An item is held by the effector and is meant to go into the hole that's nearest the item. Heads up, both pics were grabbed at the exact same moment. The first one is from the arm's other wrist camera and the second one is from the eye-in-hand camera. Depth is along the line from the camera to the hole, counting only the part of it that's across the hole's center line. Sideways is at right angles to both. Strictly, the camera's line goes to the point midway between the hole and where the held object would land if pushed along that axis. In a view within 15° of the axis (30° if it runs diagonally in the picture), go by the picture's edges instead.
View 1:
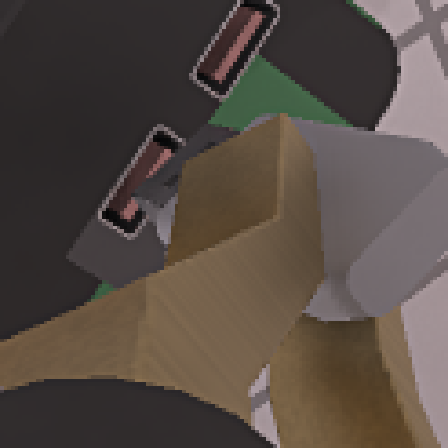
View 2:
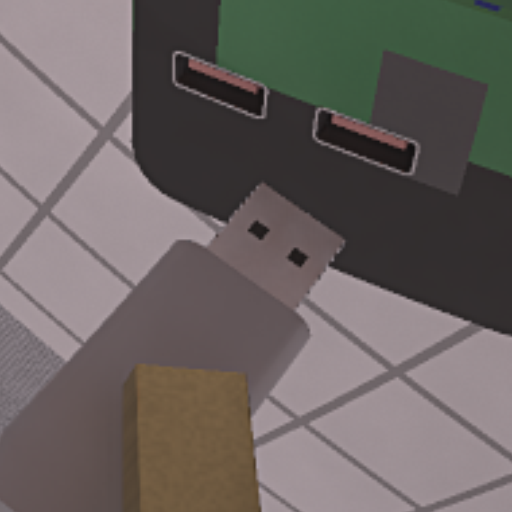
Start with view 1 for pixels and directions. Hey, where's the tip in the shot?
(180,172)
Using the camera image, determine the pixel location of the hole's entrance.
(145,182)
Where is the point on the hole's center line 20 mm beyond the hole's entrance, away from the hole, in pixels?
(223,227)
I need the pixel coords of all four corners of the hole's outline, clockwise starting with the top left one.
(158,126), (190,148), (131,237), (99,215)
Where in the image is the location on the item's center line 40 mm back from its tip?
(371,228)
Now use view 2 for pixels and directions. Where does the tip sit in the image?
(298,218)
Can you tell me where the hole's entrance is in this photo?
(365,141)
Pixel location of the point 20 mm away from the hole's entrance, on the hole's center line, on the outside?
(291,253)
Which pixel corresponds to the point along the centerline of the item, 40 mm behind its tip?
(80,483)
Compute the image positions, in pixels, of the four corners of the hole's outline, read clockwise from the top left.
(319,107), (417,144), (410,174), (314,138)
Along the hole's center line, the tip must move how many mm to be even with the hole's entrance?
12.1 mm
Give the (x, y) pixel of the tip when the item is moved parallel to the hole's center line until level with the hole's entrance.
(341,154)
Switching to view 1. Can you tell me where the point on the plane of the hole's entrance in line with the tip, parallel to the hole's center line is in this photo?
(135,148)
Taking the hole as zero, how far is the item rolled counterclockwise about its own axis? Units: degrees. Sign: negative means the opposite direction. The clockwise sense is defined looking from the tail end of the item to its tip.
-16.2
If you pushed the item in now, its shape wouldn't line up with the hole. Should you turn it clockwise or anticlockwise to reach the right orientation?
Turn it anticlockwise.
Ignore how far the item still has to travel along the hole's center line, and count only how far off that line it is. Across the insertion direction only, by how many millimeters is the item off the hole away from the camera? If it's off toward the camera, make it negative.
-3.4 mm
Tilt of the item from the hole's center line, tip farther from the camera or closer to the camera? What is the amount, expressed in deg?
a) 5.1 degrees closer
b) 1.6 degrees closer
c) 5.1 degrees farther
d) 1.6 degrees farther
c
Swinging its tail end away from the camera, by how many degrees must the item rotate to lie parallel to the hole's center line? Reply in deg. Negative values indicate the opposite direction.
5.1
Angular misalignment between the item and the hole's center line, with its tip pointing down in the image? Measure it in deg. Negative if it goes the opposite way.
4.7
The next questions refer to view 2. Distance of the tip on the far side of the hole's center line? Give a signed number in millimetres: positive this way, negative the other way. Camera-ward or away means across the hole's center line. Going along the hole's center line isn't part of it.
4.2
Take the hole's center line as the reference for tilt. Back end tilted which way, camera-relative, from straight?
Away from the camera.
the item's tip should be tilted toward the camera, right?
no
